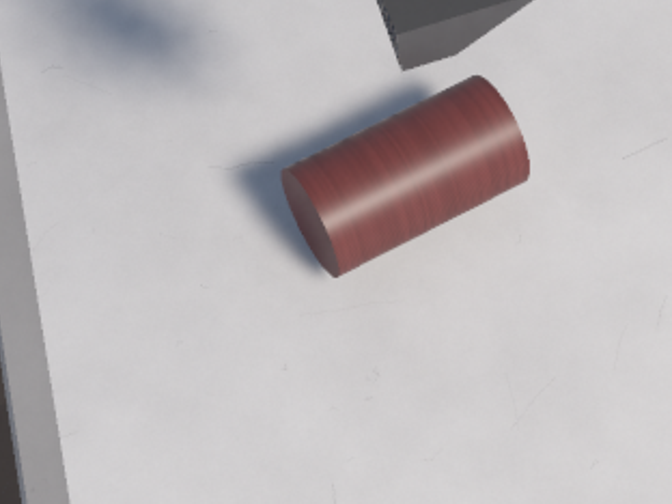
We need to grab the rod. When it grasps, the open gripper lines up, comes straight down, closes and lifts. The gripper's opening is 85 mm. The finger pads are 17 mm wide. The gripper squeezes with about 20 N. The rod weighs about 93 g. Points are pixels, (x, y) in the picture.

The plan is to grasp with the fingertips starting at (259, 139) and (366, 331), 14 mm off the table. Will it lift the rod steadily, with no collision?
Yes.
